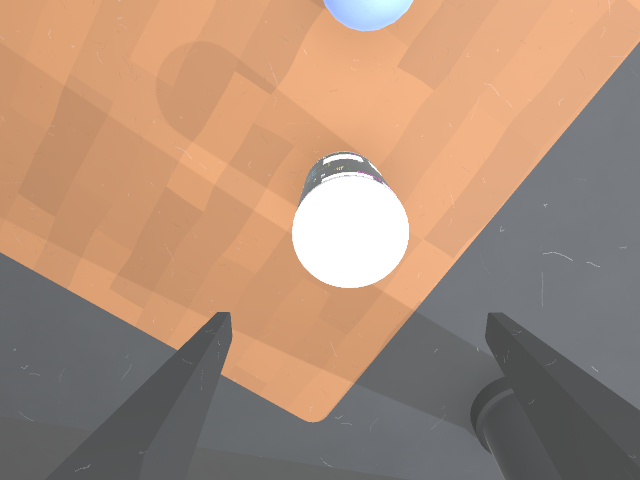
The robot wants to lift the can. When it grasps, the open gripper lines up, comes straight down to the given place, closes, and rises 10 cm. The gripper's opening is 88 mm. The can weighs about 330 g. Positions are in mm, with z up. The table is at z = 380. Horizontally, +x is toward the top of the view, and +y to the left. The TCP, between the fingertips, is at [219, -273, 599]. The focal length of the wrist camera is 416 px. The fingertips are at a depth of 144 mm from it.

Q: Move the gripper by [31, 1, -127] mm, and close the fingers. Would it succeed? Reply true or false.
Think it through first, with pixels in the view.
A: Open fingertips: [271, 175] and [415, 174]
Their height above the table: 92 mm
Way in: clear.
The fingers overlap it by 30 mm from their tips.
They meet a corner or a slope.
That's too steep for friction to hold.
Answer: false

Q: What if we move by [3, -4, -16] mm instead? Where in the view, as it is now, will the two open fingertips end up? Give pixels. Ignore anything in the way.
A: [250, 297] and [483, 297]

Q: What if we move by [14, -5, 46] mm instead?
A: [205, 370] and [589, 371]
